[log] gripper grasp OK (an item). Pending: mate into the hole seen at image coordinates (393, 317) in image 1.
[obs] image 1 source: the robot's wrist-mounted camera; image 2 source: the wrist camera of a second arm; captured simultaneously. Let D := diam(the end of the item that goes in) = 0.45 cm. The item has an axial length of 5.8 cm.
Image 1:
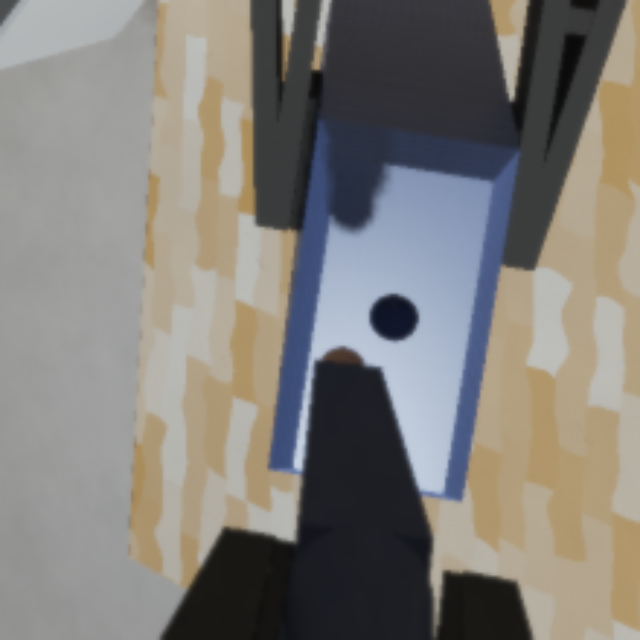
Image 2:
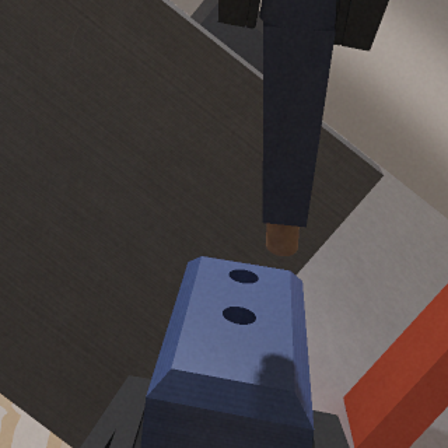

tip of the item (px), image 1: (341, 371)
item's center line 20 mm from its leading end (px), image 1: (350, 498)
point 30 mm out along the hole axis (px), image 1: (395, 559)
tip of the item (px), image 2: (281, 247)
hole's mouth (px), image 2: (239, 315)
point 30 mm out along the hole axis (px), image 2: (261, 103)
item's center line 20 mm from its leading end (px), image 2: (291, 110)
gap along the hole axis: 10.8 mm
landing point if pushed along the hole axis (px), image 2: (273, 325)
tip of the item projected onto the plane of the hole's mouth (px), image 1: (345, 299)

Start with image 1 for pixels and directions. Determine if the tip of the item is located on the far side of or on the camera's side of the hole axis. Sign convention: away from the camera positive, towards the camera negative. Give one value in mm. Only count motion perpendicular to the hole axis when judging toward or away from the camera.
-1.6

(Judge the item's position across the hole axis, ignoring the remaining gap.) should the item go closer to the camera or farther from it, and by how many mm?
farther from the camera, 1.6 mm

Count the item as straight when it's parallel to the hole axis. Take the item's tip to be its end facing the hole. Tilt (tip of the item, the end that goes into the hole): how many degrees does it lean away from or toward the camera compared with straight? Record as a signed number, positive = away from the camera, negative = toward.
10.0°

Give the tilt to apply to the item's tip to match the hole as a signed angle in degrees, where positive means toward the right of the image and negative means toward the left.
+3.5°

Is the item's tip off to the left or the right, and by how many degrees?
The left, 3.5°

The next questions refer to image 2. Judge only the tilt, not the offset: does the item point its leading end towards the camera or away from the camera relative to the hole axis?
away
